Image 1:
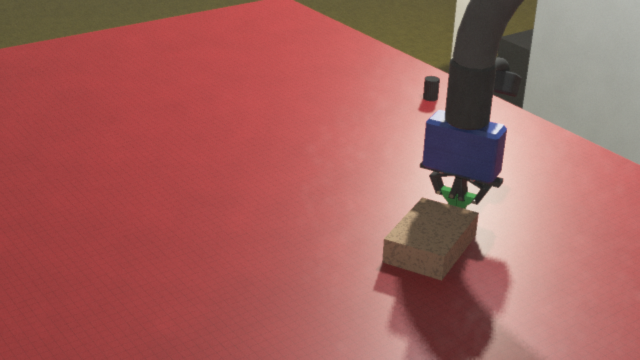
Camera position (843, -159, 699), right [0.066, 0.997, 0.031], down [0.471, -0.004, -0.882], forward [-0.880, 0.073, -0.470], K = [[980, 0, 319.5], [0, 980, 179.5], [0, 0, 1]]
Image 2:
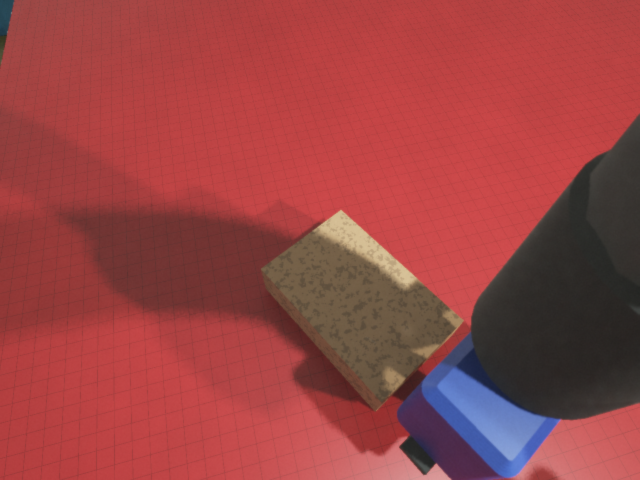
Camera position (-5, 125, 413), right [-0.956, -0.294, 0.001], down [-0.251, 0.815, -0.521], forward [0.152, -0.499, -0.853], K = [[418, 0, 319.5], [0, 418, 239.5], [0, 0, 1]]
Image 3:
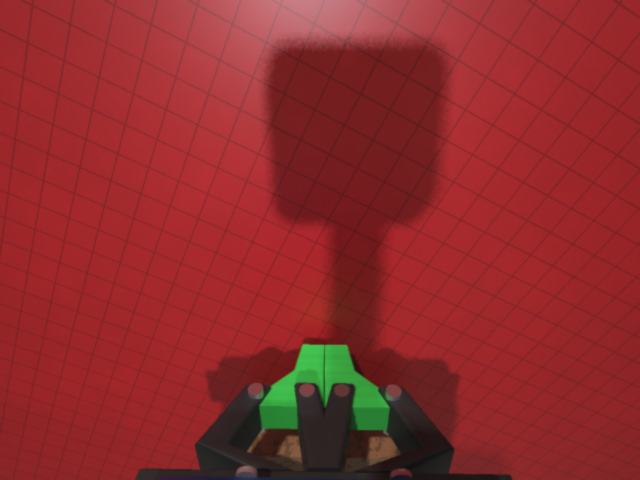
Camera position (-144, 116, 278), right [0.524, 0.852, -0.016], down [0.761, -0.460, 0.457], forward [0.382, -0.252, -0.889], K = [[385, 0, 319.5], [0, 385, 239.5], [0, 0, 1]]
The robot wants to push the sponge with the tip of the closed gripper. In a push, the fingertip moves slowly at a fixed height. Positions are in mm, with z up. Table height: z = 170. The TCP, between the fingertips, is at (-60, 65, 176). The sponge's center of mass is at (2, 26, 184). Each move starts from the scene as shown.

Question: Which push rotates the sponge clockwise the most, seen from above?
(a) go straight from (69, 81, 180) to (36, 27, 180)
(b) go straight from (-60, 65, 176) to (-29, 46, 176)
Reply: (a)
